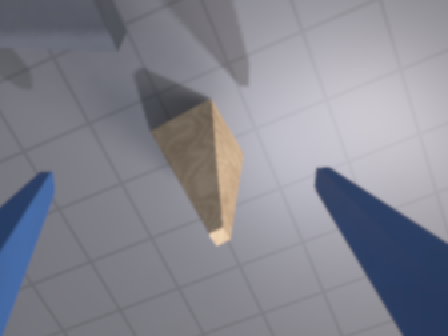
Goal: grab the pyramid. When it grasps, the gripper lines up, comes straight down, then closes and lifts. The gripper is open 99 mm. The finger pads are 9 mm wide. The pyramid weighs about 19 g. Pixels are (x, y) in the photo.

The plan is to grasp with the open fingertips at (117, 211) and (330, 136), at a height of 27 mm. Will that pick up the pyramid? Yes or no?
Yes
